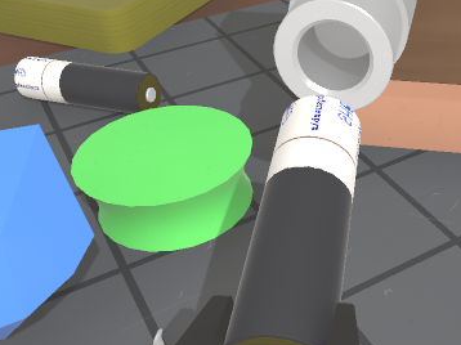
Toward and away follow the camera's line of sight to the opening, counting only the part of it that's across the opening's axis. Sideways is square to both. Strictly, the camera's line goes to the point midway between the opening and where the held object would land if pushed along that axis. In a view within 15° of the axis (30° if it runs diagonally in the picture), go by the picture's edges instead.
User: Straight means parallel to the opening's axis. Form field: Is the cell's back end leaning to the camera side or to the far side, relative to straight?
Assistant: The back end leans 5° to the far side.

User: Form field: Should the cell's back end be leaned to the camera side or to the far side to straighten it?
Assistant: The back end should be leaned 5° to the camera side.

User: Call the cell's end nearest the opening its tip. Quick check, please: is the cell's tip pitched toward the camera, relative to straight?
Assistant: Yes

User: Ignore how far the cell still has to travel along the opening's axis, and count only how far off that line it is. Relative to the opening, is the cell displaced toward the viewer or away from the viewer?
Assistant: Away from the viewer

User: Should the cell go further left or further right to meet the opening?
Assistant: left

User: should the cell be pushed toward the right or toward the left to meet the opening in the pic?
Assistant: toward the left

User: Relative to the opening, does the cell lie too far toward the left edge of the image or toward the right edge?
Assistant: It lies too far toward the right edge.

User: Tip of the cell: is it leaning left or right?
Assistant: Left.
